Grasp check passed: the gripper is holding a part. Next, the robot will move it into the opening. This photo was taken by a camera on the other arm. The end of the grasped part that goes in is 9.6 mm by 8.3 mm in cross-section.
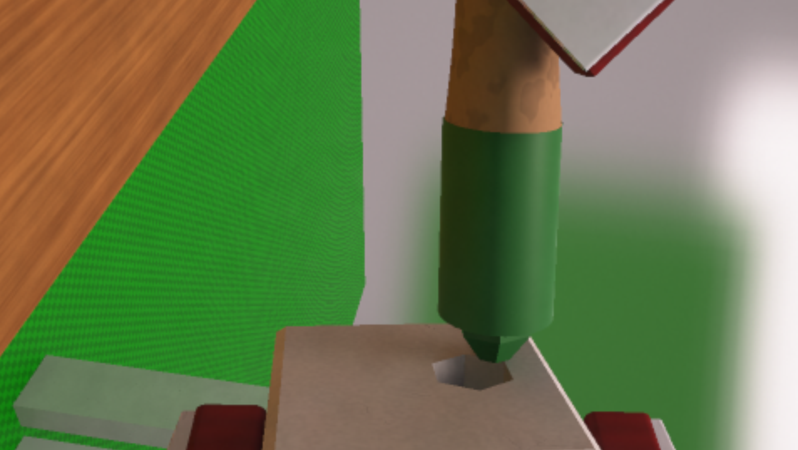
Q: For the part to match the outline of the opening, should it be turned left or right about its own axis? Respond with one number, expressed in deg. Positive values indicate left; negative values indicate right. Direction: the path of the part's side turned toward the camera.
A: -3

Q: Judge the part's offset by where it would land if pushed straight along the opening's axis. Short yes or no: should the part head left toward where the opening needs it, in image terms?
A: Yes

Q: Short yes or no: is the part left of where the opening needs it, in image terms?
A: No

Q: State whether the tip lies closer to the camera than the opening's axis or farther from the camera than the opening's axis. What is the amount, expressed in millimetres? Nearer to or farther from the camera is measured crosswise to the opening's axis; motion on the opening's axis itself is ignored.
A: 4.1 mm farther

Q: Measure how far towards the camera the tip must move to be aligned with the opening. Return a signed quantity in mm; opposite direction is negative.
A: 4.1

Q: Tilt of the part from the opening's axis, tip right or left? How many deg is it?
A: 1° right
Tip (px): [493, 356]
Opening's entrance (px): [472, 371]
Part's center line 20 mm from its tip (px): [499, 200]

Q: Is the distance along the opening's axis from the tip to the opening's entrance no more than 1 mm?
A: Yes
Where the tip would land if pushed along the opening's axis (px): [493, 359]
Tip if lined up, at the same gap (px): [472, 368]
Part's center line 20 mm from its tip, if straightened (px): [500, 201]
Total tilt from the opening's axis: 1°
